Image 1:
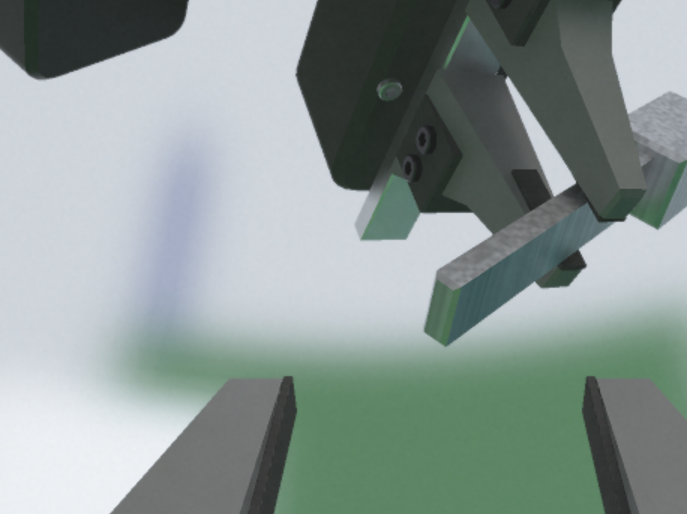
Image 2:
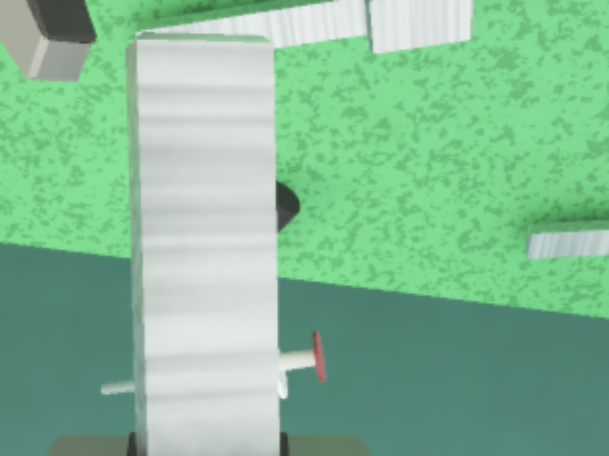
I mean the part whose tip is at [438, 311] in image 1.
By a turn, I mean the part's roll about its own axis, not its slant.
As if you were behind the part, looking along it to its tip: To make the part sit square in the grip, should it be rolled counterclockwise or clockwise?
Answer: counterclockwise
